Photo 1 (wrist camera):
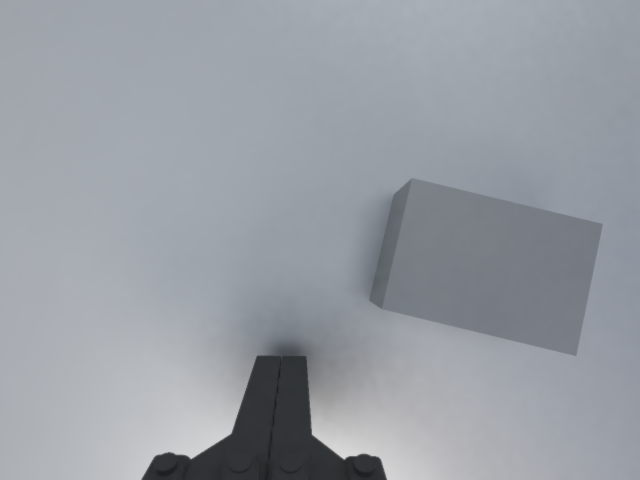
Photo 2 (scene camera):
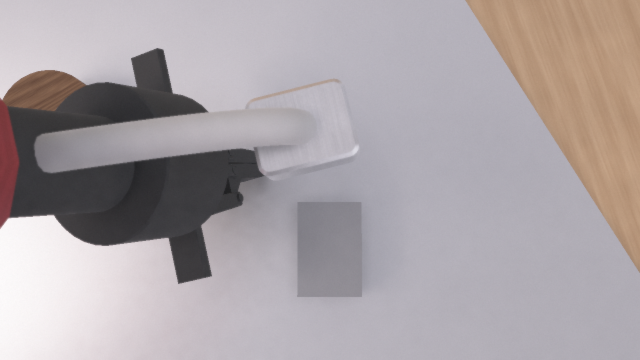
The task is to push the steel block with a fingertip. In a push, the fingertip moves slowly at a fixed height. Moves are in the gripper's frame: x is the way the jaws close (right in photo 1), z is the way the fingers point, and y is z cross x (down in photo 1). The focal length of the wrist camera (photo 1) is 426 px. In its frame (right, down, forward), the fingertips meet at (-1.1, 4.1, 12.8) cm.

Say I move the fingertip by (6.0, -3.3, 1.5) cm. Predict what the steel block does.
It slides, and turns clockwise by about 25° (seen from above).

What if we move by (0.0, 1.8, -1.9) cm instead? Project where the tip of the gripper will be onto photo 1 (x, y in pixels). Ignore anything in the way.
(277, 477)
